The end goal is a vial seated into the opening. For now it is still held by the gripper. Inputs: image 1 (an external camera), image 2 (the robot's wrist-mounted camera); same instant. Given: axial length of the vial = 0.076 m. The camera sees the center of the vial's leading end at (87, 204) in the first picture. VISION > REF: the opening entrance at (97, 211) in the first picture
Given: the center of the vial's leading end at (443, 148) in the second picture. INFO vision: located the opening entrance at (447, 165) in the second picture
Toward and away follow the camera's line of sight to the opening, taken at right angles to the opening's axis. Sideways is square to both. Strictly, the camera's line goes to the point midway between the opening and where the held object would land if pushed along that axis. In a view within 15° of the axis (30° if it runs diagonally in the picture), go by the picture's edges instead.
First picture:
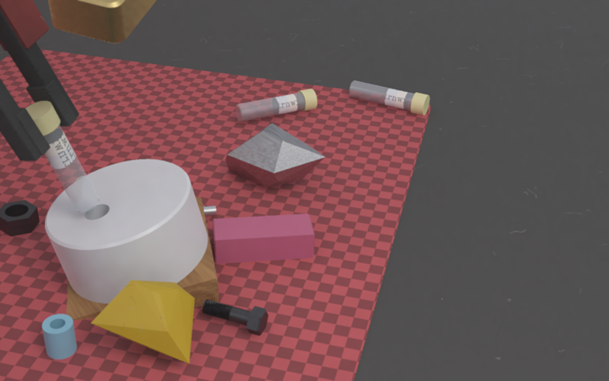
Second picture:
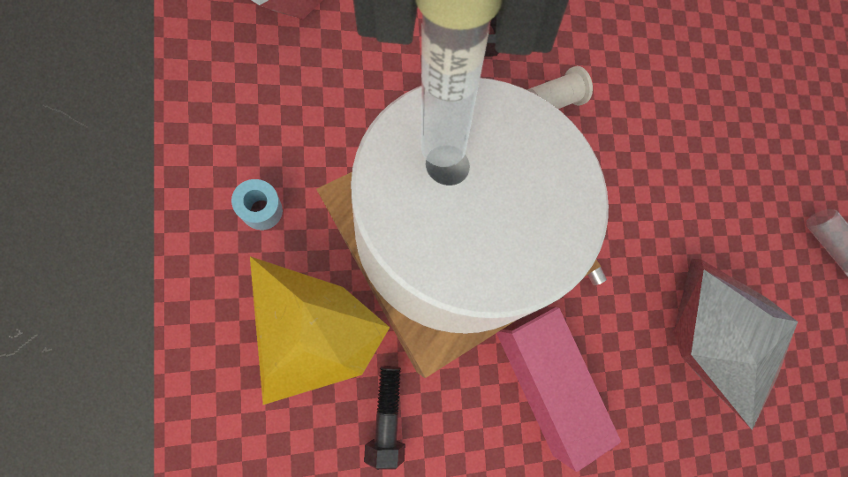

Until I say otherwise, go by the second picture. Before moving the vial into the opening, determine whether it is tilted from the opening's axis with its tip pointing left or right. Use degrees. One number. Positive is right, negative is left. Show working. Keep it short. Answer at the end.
Tip at (443, 148)
50 mm back along its center line: (453, 43)
If it were straight, that would be at (474, 48)
The difference has a component of 20.9 px left
At about 3.93 px/mm, that's 20.9 / 3.93 = 5.3 mm
Its tail end leans asin(5.3 / 50) = 6° that way, so its tip points right
Final answer: 6
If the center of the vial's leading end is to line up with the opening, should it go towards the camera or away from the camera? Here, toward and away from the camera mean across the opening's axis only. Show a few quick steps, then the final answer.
The second picture: tip at (443, 148), opening at (447, 165)
The first picture: tip at (87, 204), opening at (97, 211)
Let g be the gap along the axis, d the offset away from the second picture's camera, and s the offset to the right in the second picture
s ≈ -3.4 mm
In the second picture it looks 5.0 mm out along the axis: 0.49 g + 0.87 d + 0.02 s = 5.0
In the first picture it looks 6.5 mm out along the axis: 0.85 g + 0.45 d + 0.26 s = 6.5
Solving: g = 8.0 mm, d = 1.3 mm
Final answer: towards
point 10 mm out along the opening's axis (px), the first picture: (92, 199)
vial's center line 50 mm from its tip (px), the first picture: (55, 145)
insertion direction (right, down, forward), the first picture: [0.19, 0.81, 0.56]
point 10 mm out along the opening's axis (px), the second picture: (452, 151)
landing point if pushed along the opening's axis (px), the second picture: (440, 159)
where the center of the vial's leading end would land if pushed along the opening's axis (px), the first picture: (91, 214)
